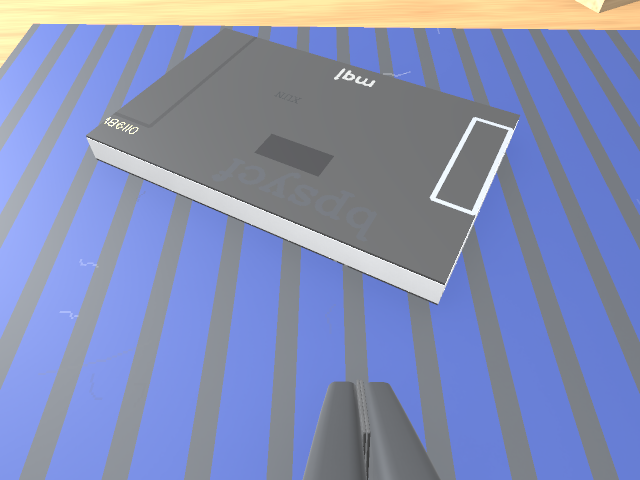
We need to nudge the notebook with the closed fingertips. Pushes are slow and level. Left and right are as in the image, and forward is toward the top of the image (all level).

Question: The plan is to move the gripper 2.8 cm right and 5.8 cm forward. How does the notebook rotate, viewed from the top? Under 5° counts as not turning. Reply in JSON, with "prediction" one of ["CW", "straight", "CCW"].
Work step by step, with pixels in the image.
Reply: The push goes from (358, 400) to (434, 228).
In the image, it goes mostly up.
The center of mass is at (308, 137).
The push's line passes right of the center of mass.
Pushing up, right of the center of mass, turns it counterclockwise.
Answer: {"prediction": "CCW"}

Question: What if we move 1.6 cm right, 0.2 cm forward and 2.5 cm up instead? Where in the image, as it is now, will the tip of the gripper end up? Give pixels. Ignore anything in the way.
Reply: (441, 347)

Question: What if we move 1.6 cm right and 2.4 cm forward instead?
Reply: (409, 319)

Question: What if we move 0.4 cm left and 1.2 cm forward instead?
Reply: (340, 358)

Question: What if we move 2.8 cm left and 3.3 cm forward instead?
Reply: (261, 290)
